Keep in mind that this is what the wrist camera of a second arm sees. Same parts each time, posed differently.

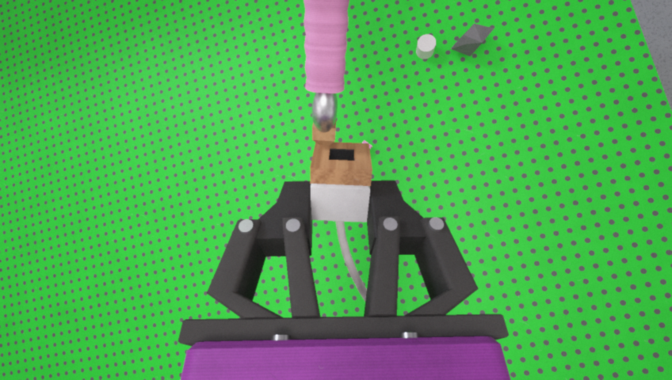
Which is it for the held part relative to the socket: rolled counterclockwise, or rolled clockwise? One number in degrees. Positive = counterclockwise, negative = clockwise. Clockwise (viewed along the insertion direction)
0
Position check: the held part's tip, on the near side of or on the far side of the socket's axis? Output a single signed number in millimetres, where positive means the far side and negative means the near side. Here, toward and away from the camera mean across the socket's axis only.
7.0
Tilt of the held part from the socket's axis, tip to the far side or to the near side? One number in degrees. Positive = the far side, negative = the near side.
7
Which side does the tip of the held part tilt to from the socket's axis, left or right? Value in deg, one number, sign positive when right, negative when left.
-1
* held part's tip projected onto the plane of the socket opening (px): (324, 145)

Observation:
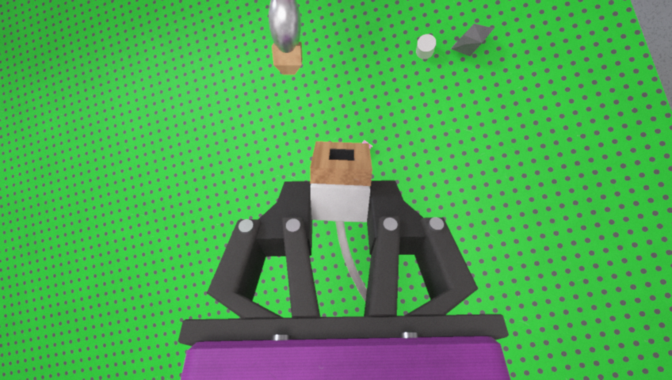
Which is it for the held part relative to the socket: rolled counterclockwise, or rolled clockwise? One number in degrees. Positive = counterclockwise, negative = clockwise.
5
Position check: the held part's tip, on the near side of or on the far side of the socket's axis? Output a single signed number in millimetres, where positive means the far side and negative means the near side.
1.8
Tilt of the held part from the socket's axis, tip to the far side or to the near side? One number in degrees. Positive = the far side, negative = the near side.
1
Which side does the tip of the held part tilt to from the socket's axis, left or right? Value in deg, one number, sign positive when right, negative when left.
1
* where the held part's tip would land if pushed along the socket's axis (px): (293, 152)
